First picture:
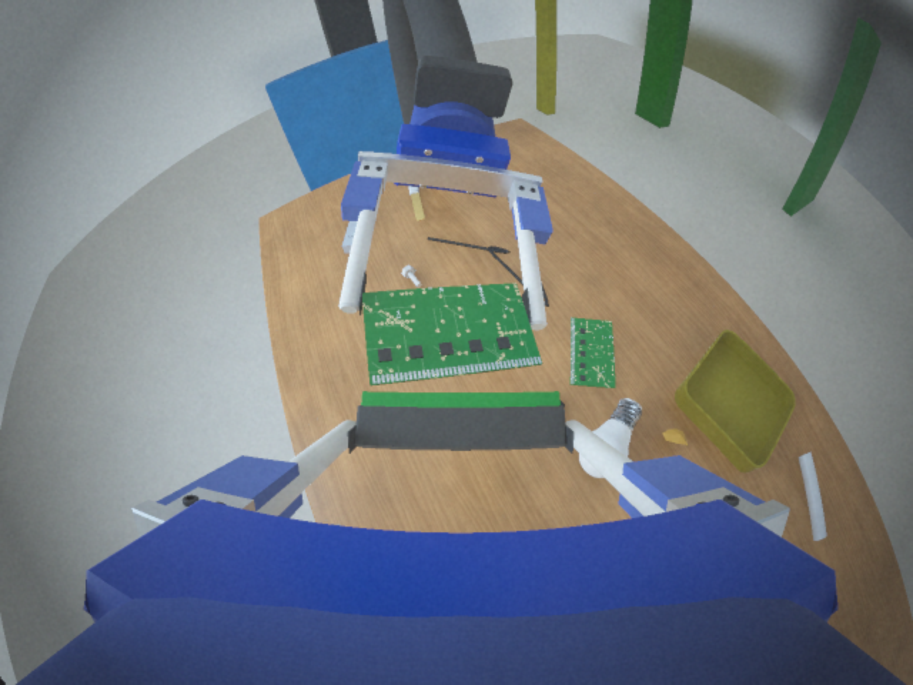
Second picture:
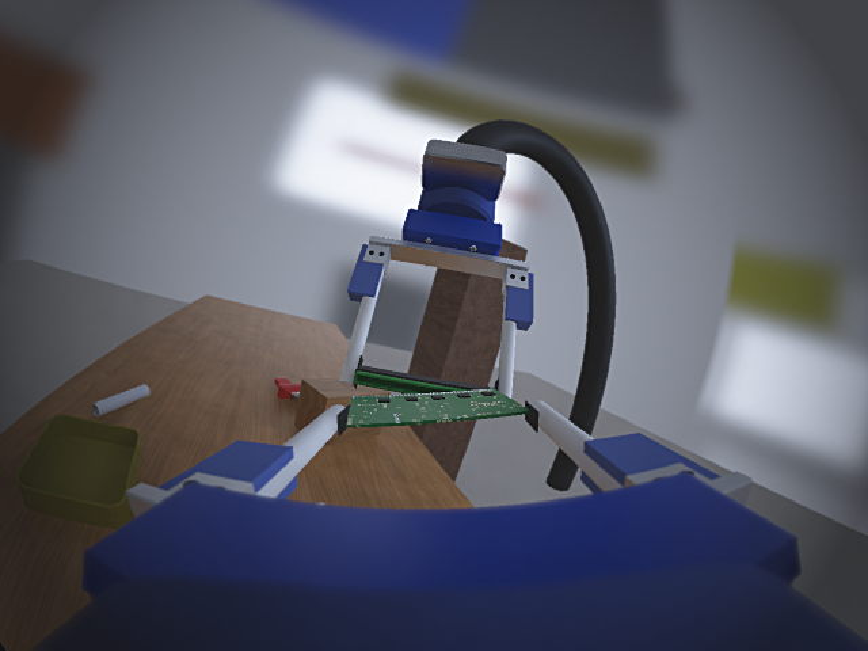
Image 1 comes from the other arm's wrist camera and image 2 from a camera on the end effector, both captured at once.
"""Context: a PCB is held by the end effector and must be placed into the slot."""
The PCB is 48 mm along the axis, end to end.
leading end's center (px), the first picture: (461,375)
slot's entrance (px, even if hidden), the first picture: (460,394)
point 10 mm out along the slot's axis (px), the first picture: (460,373)
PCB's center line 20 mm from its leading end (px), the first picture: (452,335)
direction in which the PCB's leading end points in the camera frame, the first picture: [0.20, 0.88, -0.44]
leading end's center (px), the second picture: (425,394)
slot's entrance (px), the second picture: (426,391)
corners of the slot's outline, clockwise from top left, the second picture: (357,374), (496,398), (495,405), (356,381)
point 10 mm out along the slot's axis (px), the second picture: (425,394)
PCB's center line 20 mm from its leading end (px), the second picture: (431,403)
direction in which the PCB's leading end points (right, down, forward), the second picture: [-0.20, -0.03, 0.98]
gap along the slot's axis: 9.2 mm
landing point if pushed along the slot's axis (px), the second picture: (425,391)
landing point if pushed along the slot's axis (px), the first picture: (461,394)
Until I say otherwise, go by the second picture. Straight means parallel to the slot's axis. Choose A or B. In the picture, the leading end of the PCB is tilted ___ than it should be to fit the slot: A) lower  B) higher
B
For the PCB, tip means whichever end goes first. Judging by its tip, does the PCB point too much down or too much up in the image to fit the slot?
up
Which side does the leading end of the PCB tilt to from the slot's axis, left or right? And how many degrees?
11° left
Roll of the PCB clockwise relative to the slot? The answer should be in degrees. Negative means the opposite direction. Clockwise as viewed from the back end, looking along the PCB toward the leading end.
-11
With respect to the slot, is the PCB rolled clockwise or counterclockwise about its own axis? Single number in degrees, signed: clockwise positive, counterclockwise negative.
-11
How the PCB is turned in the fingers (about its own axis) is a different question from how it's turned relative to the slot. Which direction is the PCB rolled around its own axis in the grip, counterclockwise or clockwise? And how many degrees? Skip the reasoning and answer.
0°
